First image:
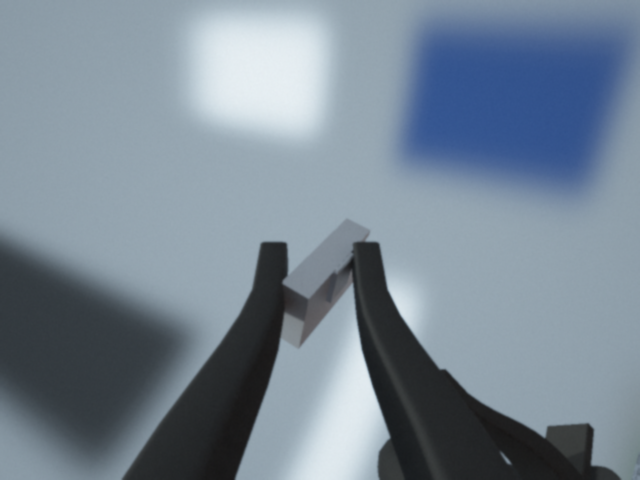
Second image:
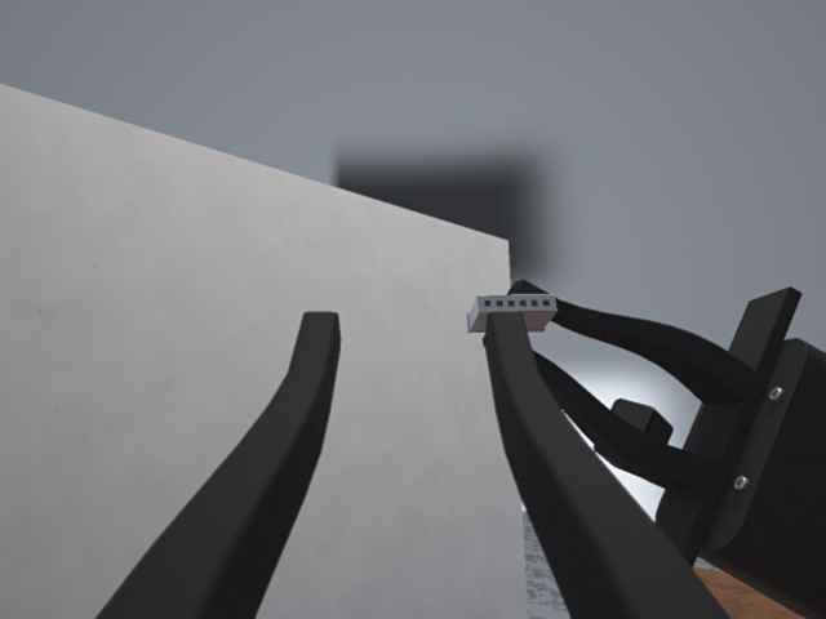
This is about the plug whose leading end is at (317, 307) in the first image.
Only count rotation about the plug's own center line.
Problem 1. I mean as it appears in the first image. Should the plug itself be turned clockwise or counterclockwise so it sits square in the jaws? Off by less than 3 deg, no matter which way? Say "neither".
counterclockwise
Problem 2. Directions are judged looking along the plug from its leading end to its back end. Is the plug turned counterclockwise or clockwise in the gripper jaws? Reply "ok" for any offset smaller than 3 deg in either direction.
counterclockwise
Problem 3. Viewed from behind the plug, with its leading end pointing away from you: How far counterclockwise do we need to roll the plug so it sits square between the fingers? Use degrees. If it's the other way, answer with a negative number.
32
